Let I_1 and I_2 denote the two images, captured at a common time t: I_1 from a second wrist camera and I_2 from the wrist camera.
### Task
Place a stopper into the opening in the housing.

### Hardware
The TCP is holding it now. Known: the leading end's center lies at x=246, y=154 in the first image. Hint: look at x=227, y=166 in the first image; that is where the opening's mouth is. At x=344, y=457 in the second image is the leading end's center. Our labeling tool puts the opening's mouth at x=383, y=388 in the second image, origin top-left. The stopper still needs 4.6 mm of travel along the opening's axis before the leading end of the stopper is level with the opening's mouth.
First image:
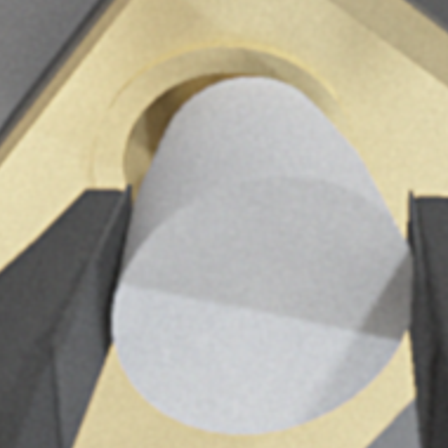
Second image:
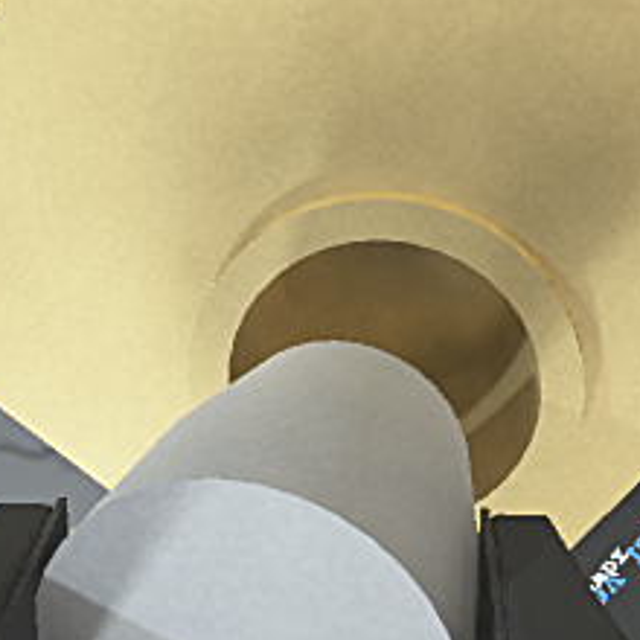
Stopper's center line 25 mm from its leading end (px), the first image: x=265, y=280
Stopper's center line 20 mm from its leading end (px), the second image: x=281, y=595
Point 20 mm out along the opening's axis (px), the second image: x=360, y=511
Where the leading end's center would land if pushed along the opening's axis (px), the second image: x=350, y=431
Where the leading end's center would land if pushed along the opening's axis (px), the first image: x=247, y=136
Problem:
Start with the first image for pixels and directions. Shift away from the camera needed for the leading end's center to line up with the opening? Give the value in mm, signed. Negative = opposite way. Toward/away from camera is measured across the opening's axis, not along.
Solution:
5
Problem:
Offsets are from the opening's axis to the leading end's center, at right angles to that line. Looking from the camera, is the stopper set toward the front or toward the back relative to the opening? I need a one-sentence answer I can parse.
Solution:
It is set toward the front.
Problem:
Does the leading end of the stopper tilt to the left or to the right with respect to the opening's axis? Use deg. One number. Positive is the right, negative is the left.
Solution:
-7
